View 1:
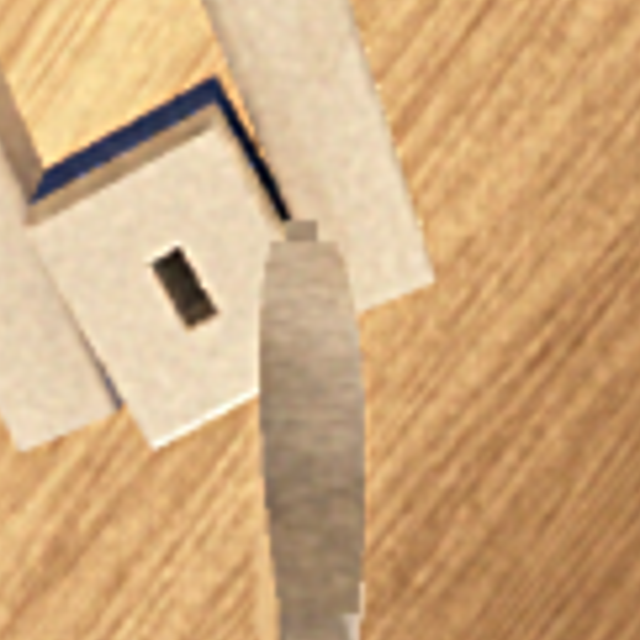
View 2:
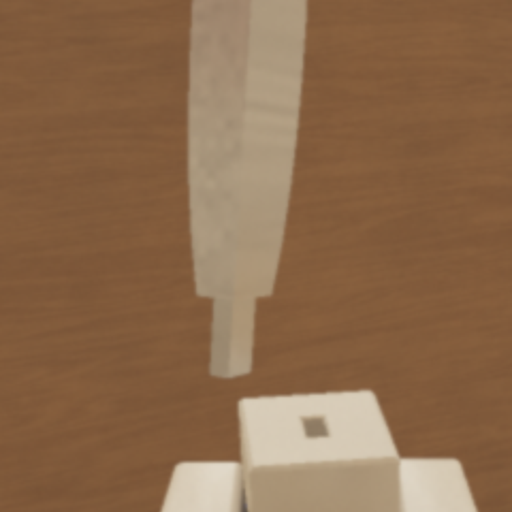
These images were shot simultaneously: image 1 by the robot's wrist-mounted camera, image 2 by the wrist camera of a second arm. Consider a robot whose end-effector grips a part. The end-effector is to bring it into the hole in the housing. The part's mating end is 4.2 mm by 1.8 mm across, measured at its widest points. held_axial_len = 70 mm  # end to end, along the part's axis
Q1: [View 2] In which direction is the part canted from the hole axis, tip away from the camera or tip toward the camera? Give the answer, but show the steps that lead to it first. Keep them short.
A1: If it were straight, the part would be seen about 69° from end-on
It's seen about 81° from end-on
Its tail end leans 81 - 69 = 12° away from the camera, so its tip points toward the camera
=> Toward
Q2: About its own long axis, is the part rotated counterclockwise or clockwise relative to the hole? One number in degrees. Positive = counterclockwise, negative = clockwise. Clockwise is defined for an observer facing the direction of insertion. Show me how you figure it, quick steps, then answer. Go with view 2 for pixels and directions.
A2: Across its tip, its midline runs from [221, 372] to [239, 375]
Matched to the hole, that would run from [220, 373] to [241, 374]
So it's rolled about 30° clockwise
=> -30
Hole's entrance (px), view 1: [183, 288]
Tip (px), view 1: [300, 253]
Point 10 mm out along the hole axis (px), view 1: [181, 320]
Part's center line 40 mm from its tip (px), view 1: [313, 613]
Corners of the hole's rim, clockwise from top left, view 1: [148, 262], [179, 245], [217, 313], [187, 329]
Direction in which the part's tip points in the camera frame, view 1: [-0.02, -0.54, 0.84]
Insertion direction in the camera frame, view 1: [-0.03, -0.32, 0.95]
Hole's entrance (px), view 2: [315, 426]
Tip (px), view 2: [230, 373]
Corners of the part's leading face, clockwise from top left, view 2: [210, 375], [232, 369], [250, 372], [228, 378]
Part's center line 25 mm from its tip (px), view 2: [248, 59]
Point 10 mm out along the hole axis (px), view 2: [312, 315]
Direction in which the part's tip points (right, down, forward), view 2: [-0.08, 0.95, 0.30]
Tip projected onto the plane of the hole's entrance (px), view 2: [233, 428]
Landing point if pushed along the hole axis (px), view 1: [298, 239]
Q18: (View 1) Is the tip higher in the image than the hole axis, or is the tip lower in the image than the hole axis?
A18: Higher
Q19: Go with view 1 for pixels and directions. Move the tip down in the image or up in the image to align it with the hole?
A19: Down
